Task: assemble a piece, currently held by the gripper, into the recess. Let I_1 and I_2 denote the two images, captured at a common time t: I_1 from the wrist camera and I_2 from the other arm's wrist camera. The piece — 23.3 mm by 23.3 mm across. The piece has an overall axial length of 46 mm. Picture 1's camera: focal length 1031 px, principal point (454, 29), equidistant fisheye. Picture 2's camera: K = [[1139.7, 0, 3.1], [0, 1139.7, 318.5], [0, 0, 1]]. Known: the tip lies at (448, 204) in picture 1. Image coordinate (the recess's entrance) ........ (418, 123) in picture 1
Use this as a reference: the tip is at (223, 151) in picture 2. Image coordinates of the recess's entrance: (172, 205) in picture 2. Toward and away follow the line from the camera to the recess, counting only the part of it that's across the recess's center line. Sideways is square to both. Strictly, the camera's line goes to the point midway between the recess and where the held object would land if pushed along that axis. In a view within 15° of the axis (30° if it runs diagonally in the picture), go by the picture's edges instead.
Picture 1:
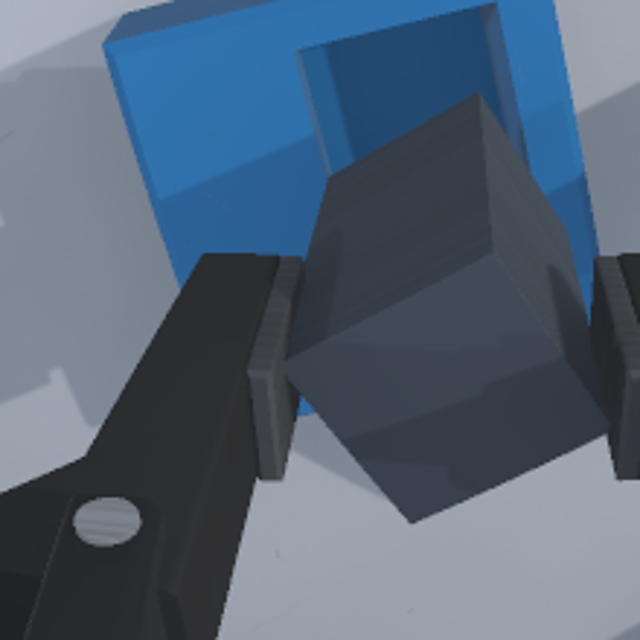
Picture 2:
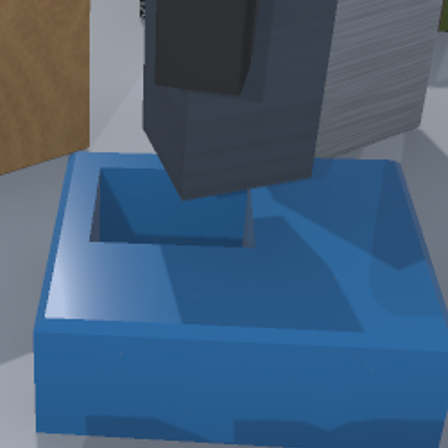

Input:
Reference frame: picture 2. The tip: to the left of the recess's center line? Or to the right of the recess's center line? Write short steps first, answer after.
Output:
Tip at (223, 151), recess at (172, 205)
Gap along the axis ≈ 10.6 mm
Pushed straight in, it lands at (219, 204)
Its miss has a component of 46.6 px to the right
Scale that way ≈ 5.48 px/mm
Offset = 46.6 / 5.48 = 8.5 mm
Answer: right
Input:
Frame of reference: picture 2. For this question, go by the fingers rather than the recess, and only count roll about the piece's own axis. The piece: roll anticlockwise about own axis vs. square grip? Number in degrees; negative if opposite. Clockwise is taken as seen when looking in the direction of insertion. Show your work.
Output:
Across its tip, its midline runs from (161, 163) to (285, 141)
Square in the fingers, that would run from (160, 142) to (289, 161)
So it's rolled about 31° anticlockwise
Answer: 31
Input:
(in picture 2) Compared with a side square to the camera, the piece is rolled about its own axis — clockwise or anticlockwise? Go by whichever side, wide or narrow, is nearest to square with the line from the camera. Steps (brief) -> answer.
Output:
Across its tip, its midline runs from (161, 163) to (285, 141)
Square to the camera, that would run from (158, 148) to (290, 155)
So it's rolled about 23° anticlockwise
Answer: anticlockwise
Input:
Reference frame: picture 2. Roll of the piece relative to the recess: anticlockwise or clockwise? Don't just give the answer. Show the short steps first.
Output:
Across its tip, its midline runs from (161, 163) to (285, 141)
Matched to the recess, that would run from (158, 150) to (290, 153)
So it's rolled about 19° anticlockwise
Answer: anticlockwise
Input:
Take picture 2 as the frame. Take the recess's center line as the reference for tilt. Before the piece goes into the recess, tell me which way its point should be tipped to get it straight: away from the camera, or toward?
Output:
Toward
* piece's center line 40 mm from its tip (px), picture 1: (448, 369)
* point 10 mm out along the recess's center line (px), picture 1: (427, 146)
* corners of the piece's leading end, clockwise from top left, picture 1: (328, 176), (478, 90), (566, 229), (420, 307)
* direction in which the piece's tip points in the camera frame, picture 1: [-0.01, -0.25, 0.97]
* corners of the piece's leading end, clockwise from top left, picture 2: (142, 127), (261, 107), (311, 177), (182, 201)
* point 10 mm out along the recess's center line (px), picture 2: (175, 156)
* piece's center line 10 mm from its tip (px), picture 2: (227, 104)
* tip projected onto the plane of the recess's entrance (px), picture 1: (437, 176)
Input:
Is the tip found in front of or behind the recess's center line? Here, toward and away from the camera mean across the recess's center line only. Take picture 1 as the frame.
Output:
behind
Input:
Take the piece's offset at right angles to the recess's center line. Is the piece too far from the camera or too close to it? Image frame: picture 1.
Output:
Too far from the camera, by 8.6 mm.
